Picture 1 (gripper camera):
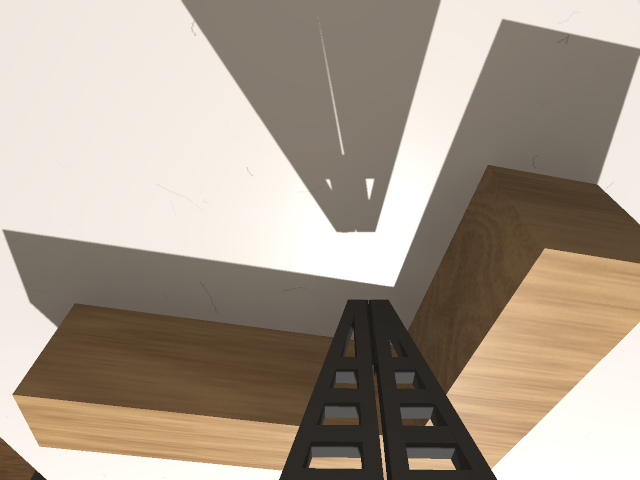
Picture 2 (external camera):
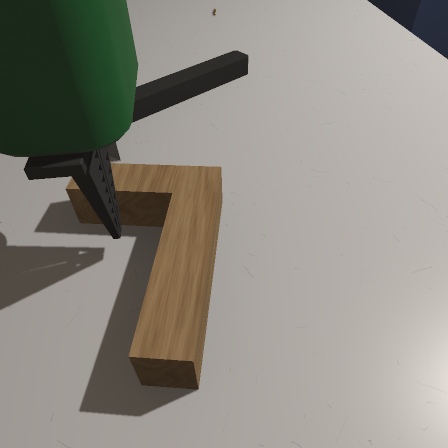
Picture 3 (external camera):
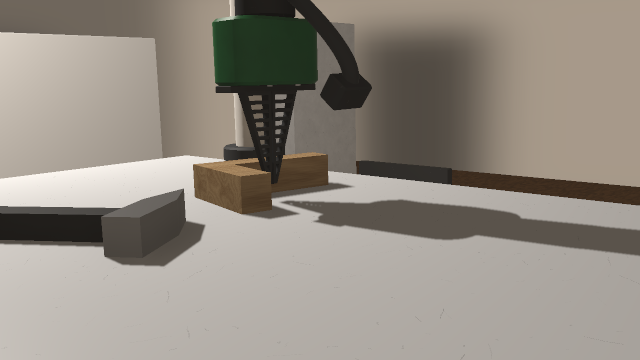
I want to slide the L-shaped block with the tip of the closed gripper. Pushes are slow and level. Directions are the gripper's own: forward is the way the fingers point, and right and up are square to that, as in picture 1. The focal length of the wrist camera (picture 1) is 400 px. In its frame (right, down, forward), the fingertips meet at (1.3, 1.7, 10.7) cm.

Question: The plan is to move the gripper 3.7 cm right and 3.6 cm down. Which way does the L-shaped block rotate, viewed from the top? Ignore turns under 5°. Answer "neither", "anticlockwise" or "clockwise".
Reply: clockwise

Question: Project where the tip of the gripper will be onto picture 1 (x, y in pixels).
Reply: (478, 382)
